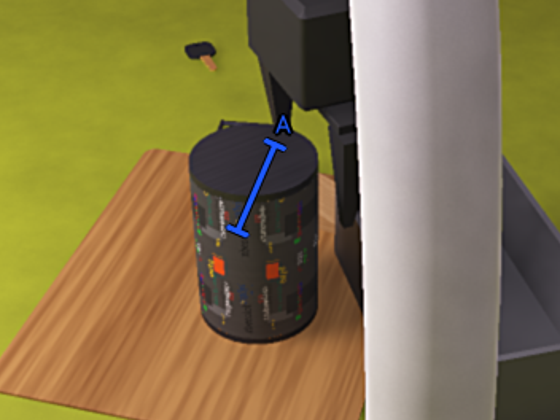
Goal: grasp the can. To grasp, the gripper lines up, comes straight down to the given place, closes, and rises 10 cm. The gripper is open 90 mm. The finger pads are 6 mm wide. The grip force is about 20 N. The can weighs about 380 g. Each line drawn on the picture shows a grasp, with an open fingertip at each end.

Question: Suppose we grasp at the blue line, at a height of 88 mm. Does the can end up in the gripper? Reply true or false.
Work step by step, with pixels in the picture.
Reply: Open fingertips: (237, 231) and (275, 144)
Way in: clear.
The fingers overlap it by 22 mm from their tips.
Width at the pads: 73 mm
Once gripped, the pads press on it head-on.
Weight: about 380 g
Center of mass: (256, 235), 1 mm horizontally from the middle of where it's gripped
The pads can hold that.
Answer: true
